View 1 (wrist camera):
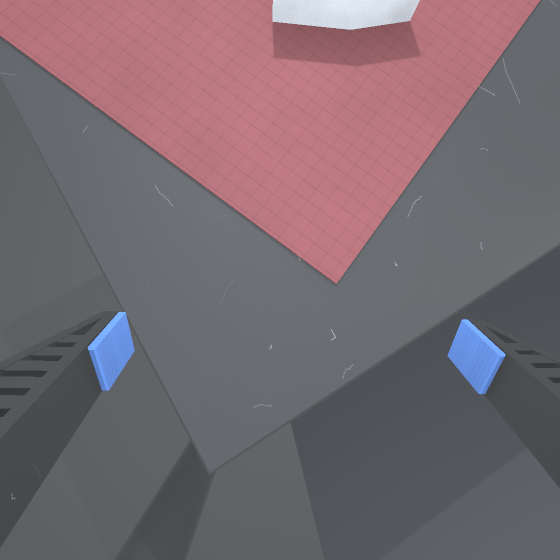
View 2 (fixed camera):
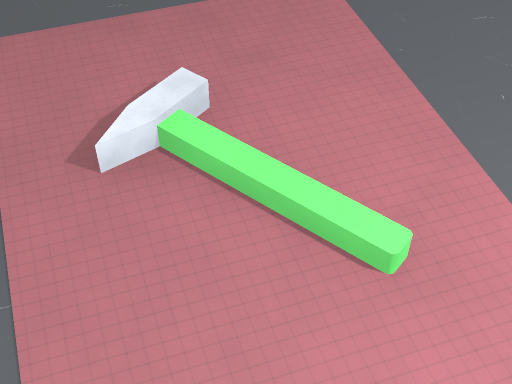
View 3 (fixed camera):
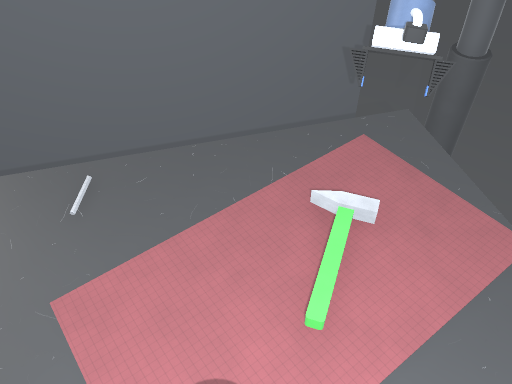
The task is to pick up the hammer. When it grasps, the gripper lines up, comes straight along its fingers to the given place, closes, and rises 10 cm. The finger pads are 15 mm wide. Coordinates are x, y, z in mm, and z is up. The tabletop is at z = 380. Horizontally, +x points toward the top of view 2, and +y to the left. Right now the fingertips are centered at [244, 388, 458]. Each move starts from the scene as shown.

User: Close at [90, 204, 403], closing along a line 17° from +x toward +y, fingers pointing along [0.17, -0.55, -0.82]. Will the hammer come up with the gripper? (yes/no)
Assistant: no

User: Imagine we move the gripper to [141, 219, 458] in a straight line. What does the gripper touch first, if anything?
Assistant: Nothing

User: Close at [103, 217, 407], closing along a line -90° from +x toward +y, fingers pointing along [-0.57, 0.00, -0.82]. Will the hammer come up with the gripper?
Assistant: No
